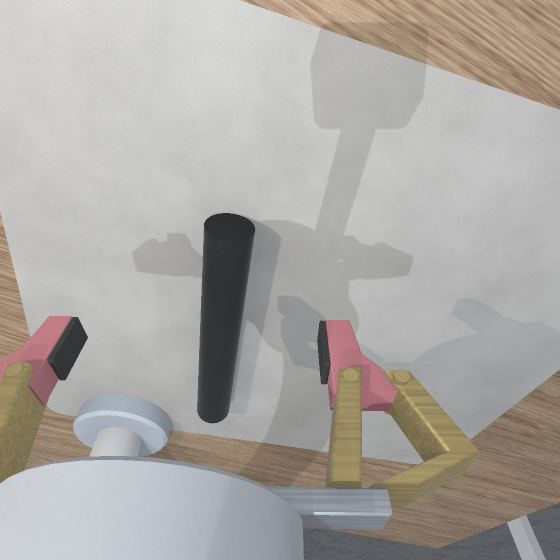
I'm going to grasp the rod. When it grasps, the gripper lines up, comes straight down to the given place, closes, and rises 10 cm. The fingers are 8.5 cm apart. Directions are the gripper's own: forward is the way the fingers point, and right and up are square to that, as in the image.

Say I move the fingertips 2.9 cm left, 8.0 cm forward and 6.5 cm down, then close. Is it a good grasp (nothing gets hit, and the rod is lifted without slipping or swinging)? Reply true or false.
false

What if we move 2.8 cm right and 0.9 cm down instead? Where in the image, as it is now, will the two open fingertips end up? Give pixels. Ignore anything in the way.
(166, 344) and (390, 348)

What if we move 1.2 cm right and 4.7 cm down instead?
(146, 398) and (337, 401)

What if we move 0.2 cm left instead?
(79, 326) and (313, 330)

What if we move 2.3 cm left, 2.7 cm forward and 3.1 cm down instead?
(80, 329) and (260, 331)

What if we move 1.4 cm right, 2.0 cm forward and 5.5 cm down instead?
(165, 372) and (335, 375)

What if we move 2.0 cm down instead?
(100, 361) and (314, 364)

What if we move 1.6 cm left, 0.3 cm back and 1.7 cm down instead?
(55, 361) and (274, 364)
